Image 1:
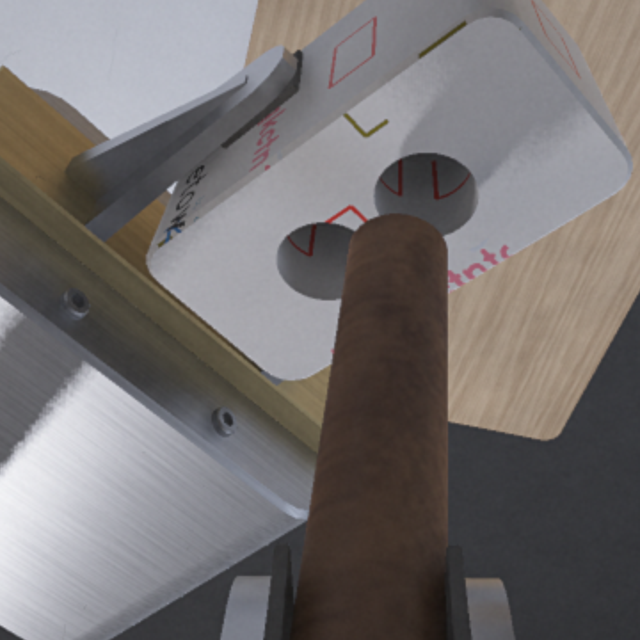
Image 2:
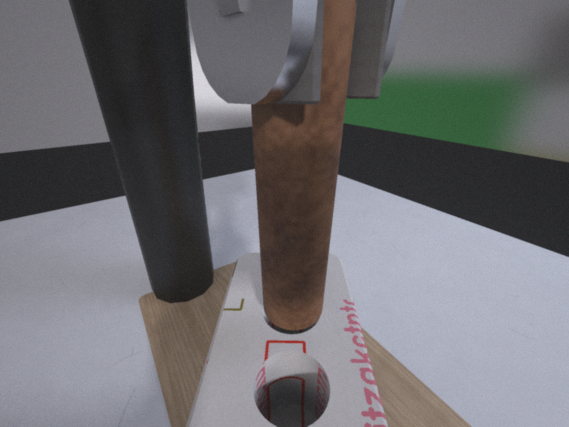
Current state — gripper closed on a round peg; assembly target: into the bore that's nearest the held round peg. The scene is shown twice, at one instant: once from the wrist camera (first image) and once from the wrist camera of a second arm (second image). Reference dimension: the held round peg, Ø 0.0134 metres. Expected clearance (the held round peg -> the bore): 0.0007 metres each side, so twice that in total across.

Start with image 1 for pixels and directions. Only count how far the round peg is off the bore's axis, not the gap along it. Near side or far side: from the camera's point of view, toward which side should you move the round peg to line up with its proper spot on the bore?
Near side

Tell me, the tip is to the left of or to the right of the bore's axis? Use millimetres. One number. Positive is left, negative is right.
4.1

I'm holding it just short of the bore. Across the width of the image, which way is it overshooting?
To the left.

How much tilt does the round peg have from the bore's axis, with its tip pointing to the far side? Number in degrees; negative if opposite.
-3

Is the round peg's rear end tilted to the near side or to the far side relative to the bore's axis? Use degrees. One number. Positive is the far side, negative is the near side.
3

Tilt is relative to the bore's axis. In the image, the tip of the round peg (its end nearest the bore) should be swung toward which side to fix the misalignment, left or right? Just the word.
left

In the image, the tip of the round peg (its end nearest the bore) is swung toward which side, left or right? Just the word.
right
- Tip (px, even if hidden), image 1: (398, 246)
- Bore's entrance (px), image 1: (426, 196)
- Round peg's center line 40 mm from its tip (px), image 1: (376, 538)
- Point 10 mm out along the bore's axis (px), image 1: (429, 242)
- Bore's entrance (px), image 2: (291, 309)
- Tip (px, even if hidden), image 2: (292, 306)
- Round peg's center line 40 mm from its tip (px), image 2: (297, 129)
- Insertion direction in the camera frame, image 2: [0.01, 0.89, 0.45]
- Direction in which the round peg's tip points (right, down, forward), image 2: [0.00, 0.85, 0.53]
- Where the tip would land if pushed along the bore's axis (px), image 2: (292, 326)
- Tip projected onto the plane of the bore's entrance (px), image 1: (398, 217)
